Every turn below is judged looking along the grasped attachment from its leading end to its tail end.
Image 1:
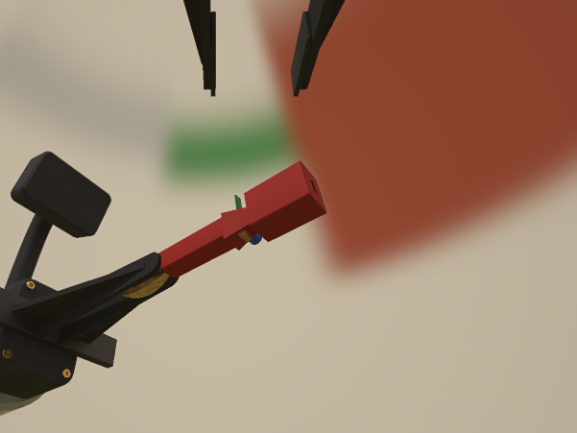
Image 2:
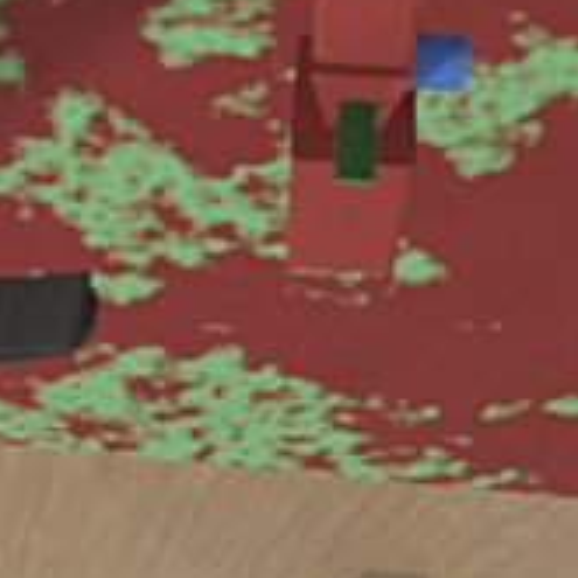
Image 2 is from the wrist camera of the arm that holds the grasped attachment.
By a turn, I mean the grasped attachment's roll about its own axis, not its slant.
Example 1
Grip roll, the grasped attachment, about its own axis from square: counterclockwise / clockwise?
counterclockwise

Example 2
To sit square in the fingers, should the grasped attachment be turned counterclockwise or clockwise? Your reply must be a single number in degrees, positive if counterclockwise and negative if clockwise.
-4.2
